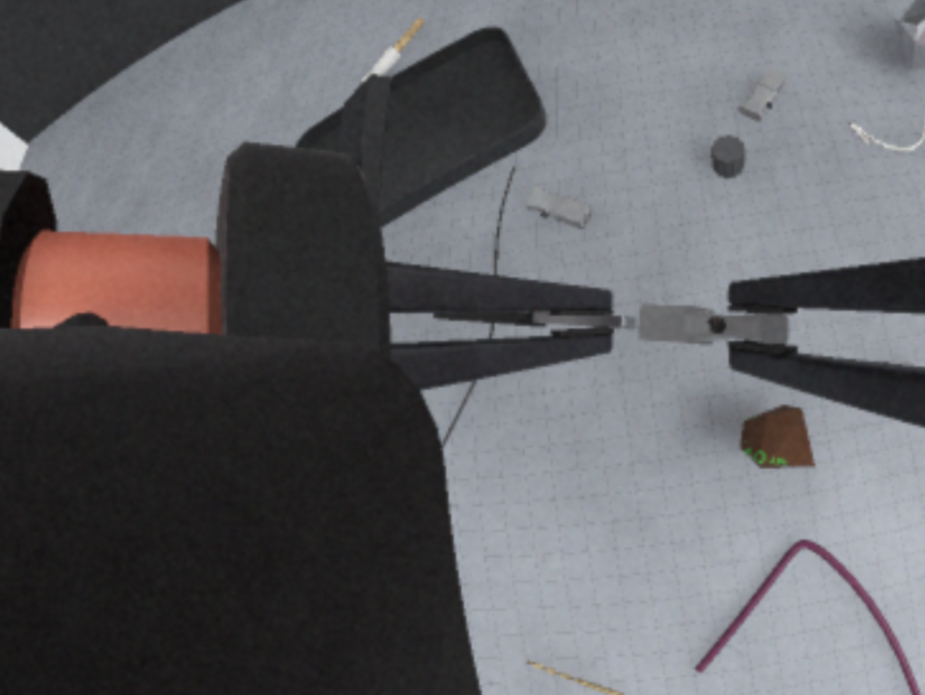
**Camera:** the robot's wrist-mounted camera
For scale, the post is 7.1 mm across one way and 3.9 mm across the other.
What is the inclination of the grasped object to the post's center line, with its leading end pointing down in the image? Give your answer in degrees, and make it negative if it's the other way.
0.0

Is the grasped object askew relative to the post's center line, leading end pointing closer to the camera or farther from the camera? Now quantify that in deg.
0.0°

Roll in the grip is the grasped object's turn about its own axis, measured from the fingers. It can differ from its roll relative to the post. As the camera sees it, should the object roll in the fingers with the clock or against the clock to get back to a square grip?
against the clock

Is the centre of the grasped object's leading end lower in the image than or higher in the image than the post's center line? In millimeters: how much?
0 mm

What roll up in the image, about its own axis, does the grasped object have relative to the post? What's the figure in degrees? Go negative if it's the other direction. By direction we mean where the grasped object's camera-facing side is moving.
0.0

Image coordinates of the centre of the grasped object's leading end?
[652, 323]

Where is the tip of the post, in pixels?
[630, 322]

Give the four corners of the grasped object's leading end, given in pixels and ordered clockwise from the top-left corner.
[639, 304], [666, 308], [664, 342], [637, 339]

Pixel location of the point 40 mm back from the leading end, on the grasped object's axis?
[769, 328]

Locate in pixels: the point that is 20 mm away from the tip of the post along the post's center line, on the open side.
[682, 325]

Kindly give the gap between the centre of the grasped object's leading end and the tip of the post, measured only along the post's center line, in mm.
9 mm

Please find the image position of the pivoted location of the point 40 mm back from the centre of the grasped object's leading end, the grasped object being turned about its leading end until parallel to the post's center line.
[769, 328]

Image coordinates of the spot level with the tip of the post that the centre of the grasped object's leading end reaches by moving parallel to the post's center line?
[630, 322]

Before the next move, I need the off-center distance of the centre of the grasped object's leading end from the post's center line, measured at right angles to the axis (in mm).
0 mm
